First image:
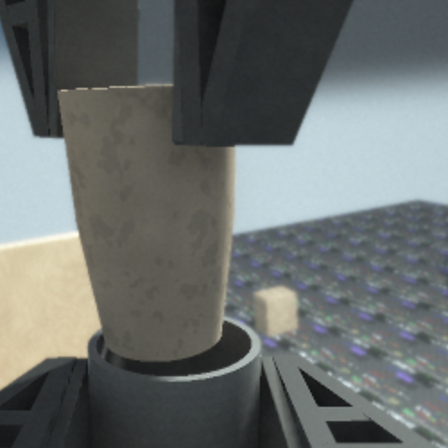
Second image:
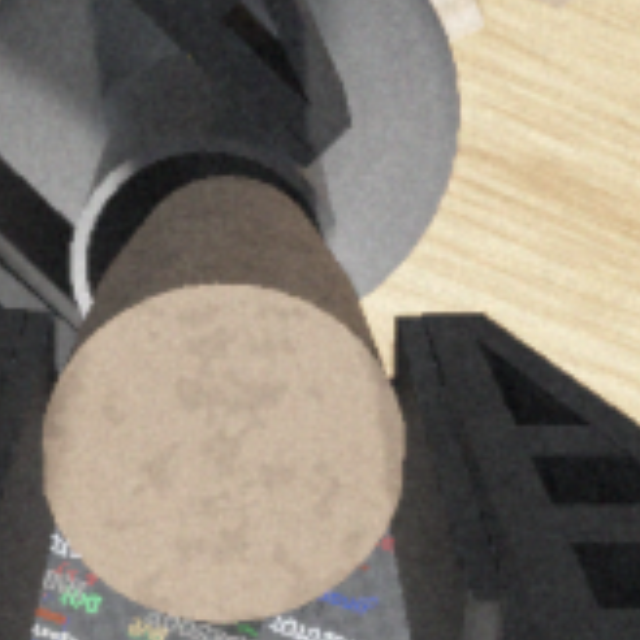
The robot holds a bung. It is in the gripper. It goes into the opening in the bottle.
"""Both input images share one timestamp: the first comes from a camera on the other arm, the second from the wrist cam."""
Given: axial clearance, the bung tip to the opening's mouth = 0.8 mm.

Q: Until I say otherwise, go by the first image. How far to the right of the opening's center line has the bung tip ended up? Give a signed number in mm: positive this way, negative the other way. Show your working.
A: Tip at (163, 333), opening at (174, 340)
Gap along the axis ≈ 0.8 mm
Pushed straight in, it lands at (163, 337)
Its miss has a component of 10.9 px to the left
Scale that way ≈ 6.0 px/mm
Offset = 10.9 / 6.0 = 1.8 mm
=> -1.8
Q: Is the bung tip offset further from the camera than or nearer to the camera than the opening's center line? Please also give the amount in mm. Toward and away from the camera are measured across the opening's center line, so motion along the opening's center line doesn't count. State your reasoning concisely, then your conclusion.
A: The first image: tip at (163, 333), opening at (174, 340)
The second image: tip at (227, 266), opening at (206, 266)
Let g be the gap along the axis, d the offset away from the first image's camera, and s the offset to the right in the first image
s ≈ -1.8 mm
In the first image it looks 1.2 mm out along the axis: 0.92 g + 0.39 d = 1.2
In the second image it looks 2.2 mm across the axis (right is positive): 0.76 d - 0.66 s = 2.2
Solving: g = 0.7 mm, d = 1.3 mm
=> Further, 1.3 mm
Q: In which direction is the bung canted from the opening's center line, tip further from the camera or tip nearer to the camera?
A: Further
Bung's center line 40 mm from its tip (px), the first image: (147, 87)
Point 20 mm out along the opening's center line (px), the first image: (172, 222)
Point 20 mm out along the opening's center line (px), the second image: (201, 356)
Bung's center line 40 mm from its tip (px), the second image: (223, 455)
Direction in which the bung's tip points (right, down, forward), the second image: [-0.02, -0.18, 0.98]
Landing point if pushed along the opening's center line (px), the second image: (227, 263)
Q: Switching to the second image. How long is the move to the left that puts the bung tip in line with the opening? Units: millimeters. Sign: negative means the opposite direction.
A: 2.3
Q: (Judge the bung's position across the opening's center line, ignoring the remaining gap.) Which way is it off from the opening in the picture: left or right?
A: Right
